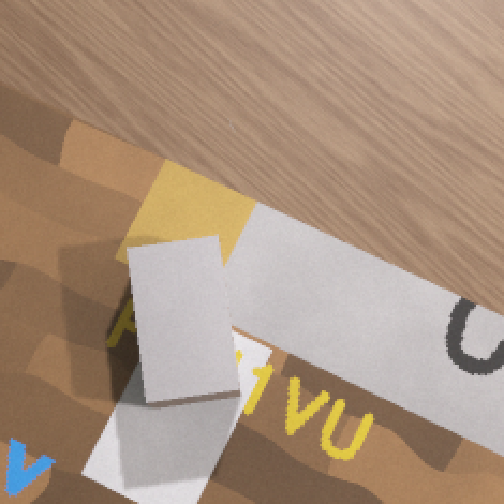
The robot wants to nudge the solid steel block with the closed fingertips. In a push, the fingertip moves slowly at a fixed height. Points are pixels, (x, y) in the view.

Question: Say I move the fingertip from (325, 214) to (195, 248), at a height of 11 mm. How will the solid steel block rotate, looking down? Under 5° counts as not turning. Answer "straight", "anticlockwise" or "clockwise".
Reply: anticlockwise
